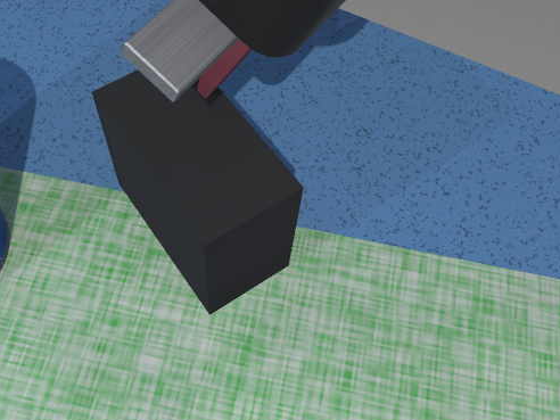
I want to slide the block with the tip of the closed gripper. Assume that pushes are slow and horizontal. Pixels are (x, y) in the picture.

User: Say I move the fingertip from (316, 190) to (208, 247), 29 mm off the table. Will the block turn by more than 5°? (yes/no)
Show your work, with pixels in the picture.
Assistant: In the picture, it goes mostly left.
The center of mass is at (197, 185). Projected to the push's height, it's at (198, 193).
The push's line passes below the center of mass.
Pushing left, below the center of mass, turns it clockwise.
Answer: yes
